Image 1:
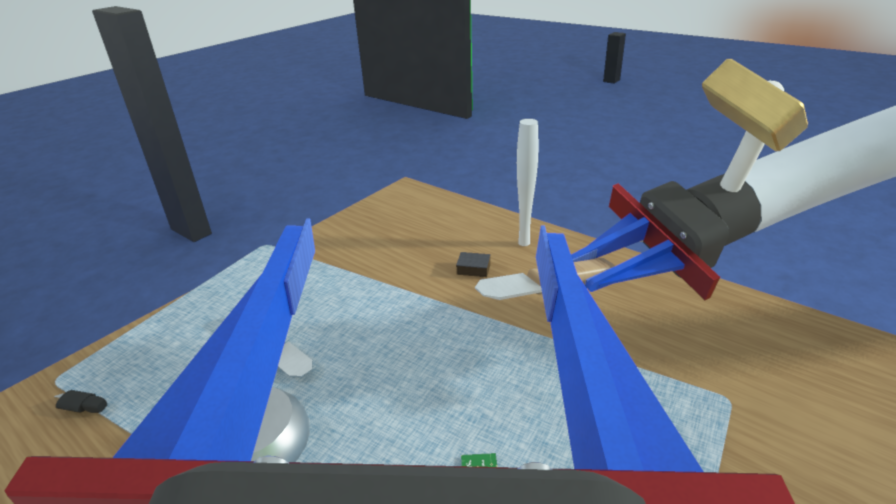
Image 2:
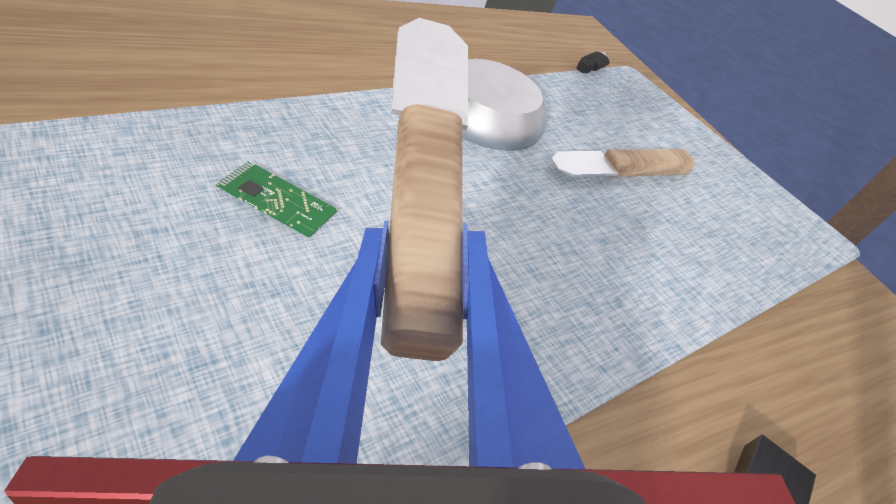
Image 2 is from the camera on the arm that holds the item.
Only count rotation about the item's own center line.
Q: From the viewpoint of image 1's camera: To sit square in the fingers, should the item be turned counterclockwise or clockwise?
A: Clockwise
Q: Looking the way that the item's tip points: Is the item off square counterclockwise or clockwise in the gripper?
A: Clockwise
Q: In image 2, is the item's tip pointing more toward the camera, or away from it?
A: Away
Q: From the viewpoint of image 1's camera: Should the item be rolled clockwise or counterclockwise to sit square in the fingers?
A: Clockwise
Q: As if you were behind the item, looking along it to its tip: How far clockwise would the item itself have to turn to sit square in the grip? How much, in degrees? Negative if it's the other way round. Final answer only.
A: -15.5
